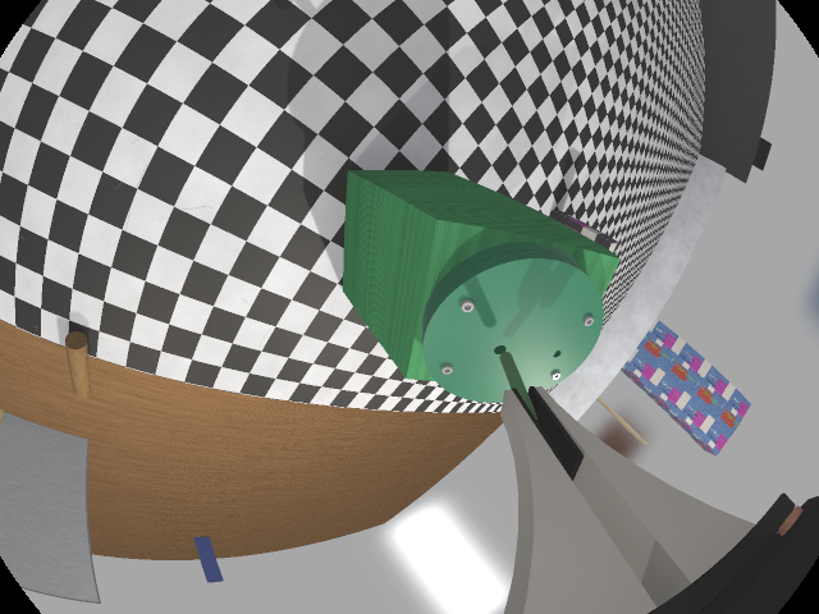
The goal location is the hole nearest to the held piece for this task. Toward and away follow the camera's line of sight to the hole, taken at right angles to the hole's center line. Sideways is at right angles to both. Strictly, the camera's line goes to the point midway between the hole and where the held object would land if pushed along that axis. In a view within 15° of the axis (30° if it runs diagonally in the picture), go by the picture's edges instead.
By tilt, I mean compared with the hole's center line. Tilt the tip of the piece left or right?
Right
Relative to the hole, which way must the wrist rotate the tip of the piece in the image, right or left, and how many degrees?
Right, 3 degrees
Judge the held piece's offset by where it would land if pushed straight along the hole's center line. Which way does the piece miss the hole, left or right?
right
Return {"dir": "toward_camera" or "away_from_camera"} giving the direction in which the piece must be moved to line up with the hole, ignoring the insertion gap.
{"dir": "away_from_camera"}
